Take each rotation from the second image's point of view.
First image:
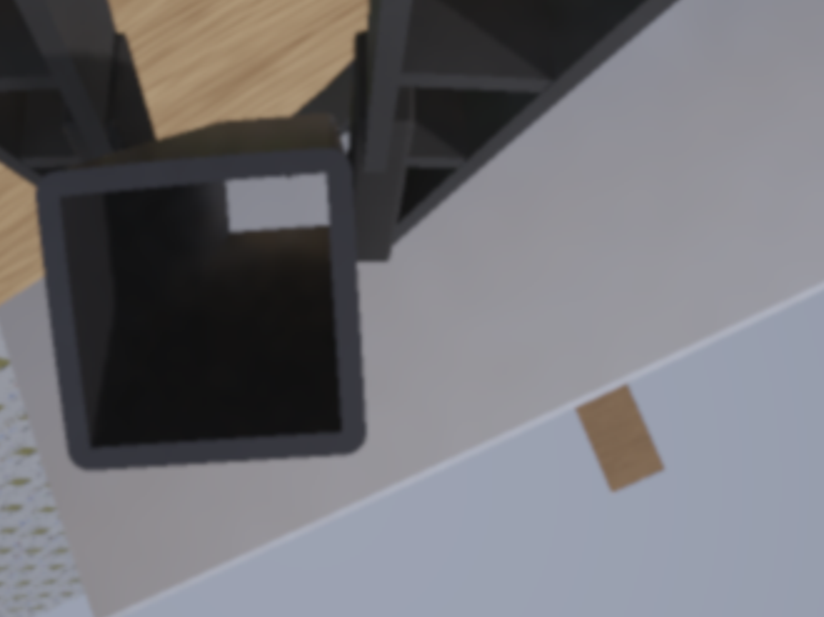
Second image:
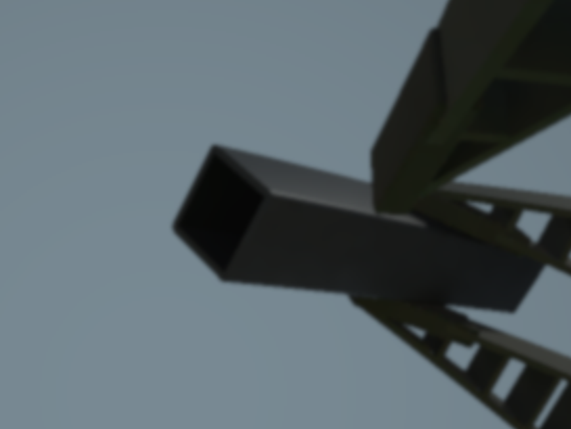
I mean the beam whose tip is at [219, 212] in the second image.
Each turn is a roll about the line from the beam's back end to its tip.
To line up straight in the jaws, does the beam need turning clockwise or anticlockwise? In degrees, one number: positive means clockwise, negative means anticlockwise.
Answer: -5

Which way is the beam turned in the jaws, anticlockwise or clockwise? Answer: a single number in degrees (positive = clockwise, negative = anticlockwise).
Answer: 5
